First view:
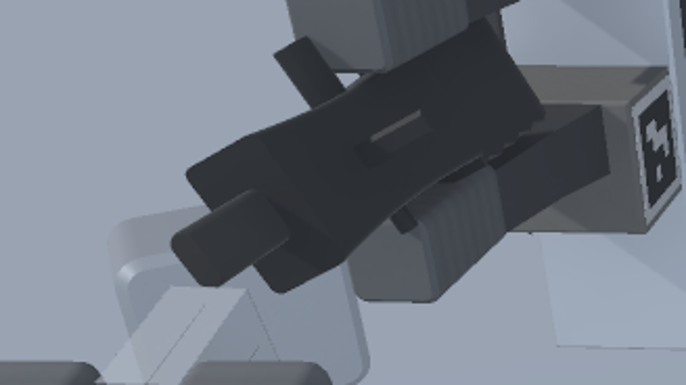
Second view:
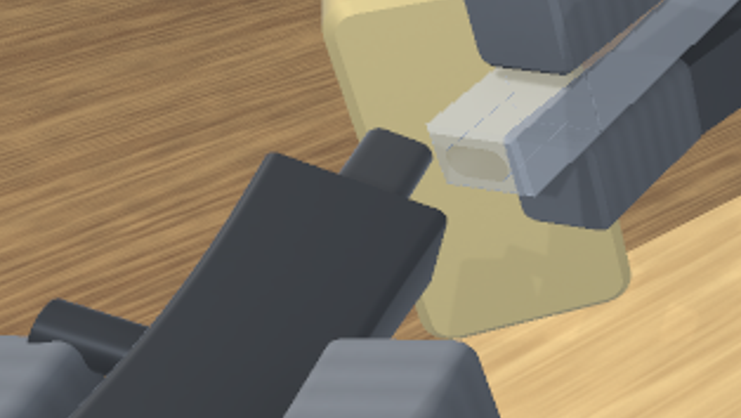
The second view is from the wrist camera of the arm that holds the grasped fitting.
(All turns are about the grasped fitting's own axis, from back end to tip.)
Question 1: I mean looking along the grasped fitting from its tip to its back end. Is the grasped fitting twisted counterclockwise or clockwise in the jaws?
counterclockwise

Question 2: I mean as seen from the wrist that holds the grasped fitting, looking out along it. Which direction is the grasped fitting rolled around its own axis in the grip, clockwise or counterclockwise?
clockwise

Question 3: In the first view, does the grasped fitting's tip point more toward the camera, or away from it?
toward
